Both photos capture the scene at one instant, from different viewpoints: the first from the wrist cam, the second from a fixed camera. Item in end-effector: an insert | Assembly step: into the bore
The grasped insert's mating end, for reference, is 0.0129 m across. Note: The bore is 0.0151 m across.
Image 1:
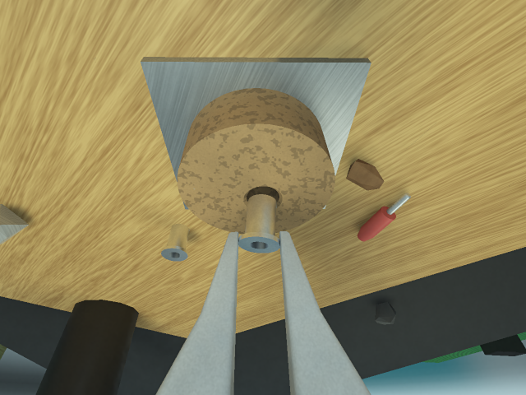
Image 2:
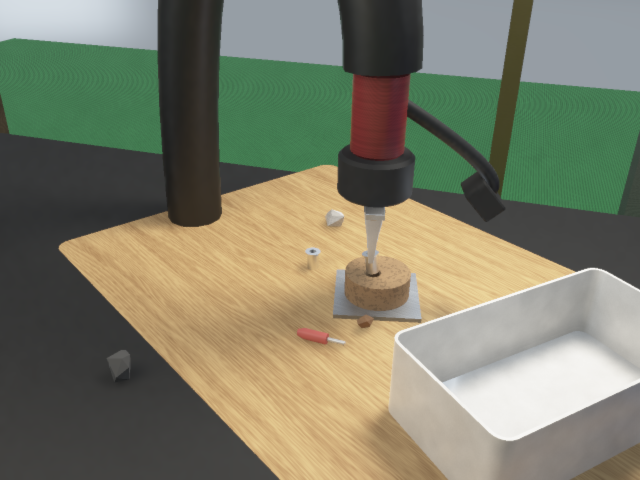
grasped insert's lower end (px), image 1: (262, 202)
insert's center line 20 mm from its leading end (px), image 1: (259, 243)
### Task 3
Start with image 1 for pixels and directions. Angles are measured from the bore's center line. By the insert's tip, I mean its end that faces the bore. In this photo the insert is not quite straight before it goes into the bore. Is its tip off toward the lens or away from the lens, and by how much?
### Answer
Toward the lens, 9°
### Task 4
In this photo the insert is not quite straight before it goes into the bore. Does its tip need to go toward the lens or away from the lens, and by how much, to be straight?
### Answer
Away from the lens, 9°
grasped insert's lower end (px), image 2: (372, 271)
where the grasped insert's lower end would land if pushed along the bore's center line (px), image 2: (372, 272)
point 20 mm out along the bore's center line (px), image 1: (264, 236)
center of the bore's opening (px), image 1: (263, 199)
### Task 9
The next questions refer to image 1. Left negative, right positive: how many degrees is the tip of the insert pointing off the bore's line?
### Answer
6°
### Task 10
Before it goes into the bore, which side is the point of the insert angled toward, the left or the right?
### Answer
It's angled toward the right.
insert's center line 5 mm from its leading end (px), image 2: (372, 267)
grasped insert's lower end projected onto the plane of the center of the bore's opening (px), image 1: (262, 199)
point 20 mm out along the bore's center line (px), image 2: (373, 256)
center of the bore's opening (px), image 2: (372, 272)
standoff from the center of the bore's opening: 1 mm
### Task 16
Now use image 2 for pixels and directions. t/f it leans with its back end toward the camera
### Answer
false
